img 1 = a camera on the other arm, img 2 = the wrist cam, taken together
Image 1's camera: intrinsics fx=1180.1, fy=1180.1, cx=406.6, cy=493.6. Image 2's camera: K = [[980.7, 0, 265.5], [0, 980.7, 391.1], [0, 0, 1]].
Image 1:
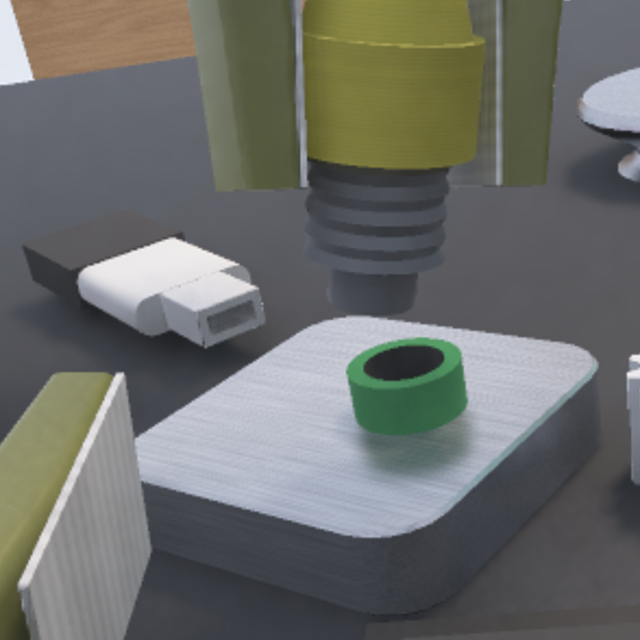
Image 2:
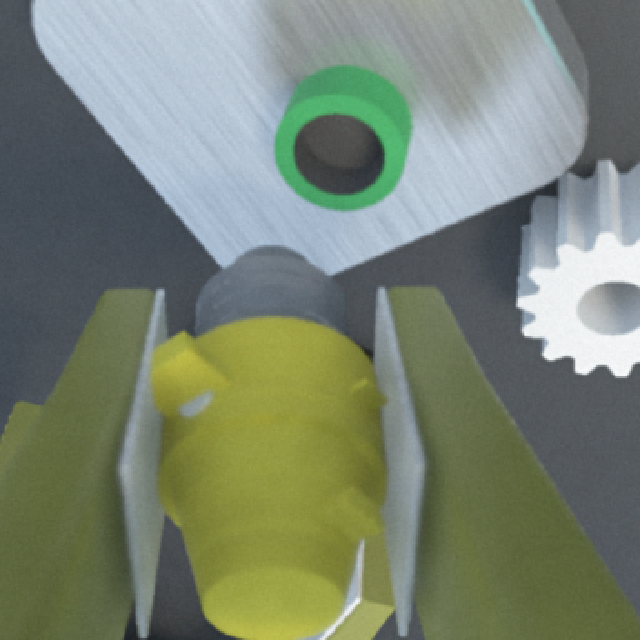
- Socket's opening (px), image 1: [403, 362]
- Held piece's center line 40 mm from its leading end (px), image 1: [386, 24]
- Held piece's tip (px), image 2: [271, 279]
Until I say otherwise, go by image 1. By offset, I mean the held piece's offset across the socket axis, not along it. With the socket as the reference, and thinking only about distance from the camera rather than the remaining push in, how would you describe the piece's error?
Closer to the camera than the target
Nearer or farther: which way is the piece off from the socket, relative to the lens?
Nearer
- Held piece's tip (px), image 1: [371, 302]
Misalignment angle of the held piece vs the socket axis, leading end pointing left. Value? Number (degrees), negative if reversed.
12
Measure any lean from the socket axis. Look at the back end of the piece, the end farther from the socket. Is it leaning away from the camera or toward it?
Away
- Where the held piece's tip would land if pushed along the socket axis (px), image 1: [388, 398]
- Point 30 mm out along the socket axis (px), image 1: [375, 189]
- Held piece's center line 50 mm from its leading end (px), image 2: [273, 569]
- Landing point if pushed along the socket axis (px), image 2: [293, 214]
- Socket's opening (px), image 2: [338, 155]
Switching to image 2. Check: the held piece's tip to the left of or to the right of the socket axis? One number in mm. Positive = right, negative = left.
-4
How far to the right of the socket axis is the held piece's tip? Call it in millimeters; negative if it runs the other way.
-4
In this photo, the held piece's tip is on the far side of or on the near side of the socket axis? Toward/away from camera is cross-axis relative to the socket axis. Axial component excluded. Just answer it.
Far side
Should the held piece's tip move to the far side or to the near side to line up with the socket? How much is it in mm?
Near side, 13 mm
